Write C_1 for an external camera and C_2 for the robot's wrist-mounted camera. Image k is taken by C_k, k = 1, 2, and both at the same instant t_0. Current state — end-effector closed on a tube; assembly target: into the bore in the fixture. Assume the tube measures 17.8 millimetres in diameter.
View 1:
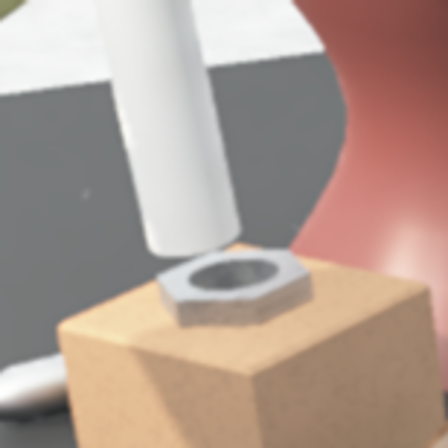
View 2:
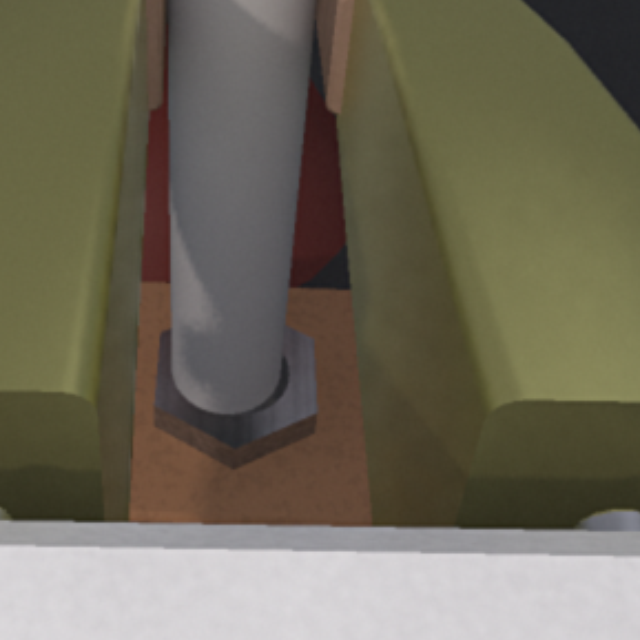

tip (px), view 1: [195, 237]
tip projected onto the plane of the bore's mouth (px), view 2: [224, 402]
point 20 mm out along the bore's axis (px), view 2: [240, 292]
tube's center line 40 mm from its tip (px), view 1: [151, 39]
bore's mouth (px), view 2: [236, 371]
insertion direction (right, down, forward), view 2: [-0.01, 0.78, 0.63]
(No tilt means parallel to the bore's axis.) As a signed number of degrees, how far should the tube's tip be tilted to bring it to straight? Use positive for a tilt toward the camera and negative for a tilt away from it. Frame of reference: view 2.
+4°
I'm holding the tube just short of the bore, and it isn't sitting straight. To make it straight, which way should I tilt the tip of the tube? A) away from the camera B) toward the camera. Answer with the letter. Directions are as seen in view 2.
B
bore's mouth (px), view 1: [233, 274]
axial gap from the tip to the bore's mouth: 9.5 mm
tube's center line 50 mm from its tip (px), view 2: [235, 150]
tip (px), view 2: [226, 366]
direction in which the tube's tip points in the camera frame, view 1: [0.14, 0.84, 0.52]
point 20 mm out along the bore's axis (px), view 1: [218, 177]
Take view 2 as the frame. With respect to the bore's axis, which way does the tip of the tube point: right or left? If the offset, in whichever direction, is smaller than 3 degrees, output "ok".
ok
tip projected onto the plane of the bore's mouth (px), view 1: [202, 284]
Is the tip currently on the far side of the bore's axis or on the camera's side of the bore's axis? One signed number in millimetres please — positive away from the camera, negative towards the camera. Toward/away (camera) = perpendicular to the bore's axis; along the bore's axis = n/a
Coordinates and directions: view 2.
-6.8
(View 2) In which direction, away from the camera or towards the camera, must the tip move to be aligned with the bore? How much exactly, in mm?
away, 6.8 mm
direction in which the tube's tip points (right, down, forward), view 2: [-0.01, 0.73, 0.68]
